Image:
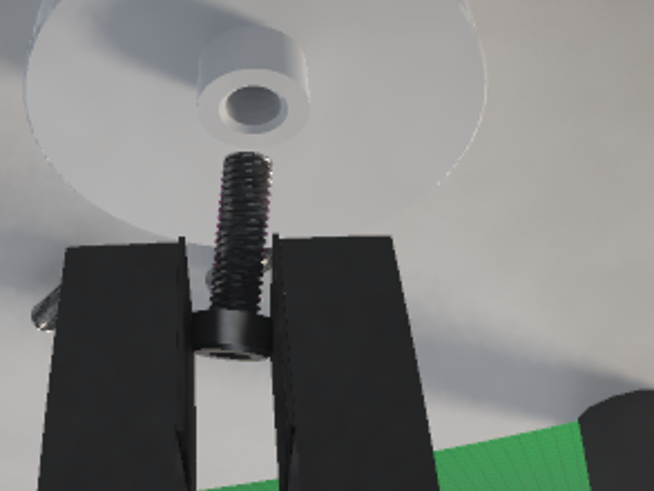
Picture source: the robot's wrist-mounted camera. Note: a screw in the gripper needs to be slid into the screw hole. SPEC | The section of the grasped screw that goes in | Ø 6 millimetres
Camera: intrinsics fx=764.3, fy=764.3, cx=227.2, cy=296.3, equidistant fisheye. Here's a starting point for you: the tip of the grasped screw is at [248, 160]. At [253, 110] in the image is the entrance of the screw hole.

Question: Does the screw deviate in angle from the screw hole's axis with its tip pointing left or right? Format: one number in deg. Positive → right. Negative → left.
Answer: 6
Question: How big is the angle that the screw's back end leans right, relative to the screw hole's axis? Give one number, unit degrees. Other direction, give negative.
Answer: -6
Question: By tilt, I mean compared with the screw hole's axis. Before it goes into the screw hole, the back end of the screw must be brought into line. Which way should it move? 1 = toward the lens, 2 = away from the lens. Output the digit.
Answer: 1
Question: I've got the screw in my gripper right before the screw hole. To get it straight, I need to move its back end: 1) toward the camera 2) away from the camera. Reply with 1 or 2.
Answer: 1
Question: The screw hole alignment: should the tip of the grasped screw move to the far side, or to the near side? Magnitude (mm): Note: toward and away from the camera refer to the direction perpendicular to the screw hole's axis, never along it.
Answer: 0.3 mm to the near side
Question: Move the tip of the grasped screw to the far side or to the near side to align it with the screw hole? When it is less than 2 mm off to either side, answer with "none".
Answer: none
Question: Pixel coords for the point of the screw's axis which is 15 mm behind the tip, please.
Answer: [236, 284]
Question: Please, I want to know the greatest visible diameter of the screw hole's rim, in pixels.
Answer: 56
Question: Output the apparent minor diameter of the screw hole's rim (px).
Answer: 39
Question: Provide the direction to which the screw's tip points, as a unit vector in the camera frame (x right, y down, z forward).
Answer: [0.09, -0.97, 0.21]
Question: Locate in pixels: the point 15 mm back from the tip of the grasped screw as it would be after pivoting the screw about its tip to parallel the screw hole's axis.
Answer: [250, 267]
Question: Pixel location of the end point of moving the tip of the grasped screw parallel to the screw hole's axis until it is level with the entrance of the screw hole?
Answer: [247, 112]
